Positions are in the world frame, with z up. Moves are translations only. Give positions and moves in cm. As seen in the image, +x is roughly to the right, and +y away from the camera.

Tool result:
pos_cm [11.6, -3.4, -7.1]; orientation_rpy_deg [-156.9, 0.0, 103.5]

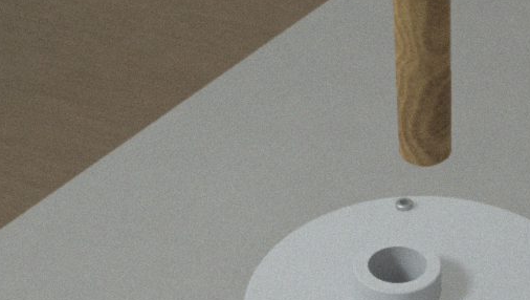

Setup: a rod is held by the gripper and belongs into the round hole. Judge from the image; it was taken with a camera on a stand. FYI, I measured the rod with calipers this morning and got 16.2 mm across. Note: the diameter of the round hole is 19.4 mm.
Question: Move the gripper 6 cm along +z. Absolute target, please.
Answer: [11.6, -3.4, -1.1]
